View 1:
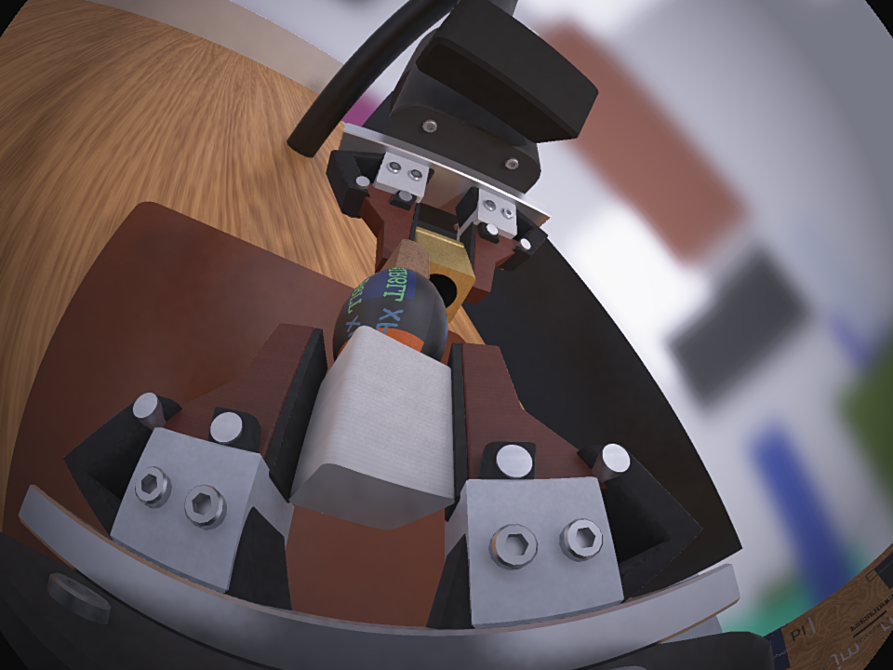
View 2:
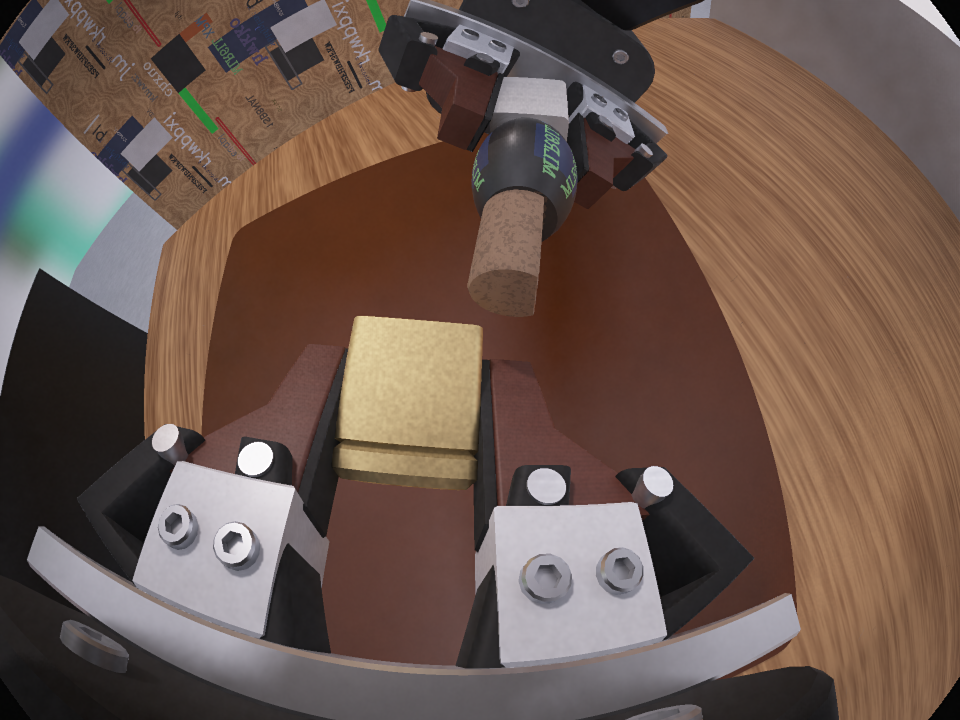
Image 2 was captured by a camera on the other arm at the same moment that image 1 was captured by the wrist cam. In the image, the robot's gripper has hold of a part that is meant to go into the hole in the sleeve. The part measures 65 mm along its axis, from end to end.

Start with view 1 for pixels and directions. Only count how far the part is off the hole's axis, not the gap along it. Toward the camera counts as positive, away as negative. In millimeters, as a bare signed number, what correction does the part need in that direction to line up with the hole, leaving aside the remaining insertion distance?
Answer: -15.7
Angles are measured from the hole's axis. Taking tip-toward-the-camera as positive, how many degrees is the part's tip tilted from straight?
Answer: -3 degrees
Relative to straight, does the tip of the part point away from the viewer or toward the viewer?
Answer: away
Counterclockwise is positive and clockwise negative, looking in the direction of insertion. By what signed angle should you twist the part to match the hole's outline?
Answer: +11°
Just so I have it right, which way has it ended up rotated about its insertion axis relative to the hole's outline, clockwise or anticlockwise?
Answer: Clockwise
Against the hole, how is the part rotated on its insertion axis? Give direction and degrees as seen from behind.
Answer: Clockwise 11°
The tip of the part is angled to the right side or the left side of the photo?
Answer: It is angled to the right side.
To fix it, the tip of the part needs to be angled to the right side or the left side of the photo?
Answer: It needs to be angled to the left side.
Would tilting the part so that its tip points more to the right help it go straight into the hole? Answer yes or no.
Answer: no
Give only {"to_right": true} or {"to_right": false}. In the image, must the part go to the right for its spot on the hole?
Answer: {"to_right": true}
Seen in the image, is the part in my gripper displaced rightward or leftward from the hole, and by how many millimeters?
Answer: Leftward, 7.9 mm
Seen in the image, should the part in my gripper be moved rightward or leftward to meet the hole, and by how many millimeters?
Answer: Rightward, 7.9 mm
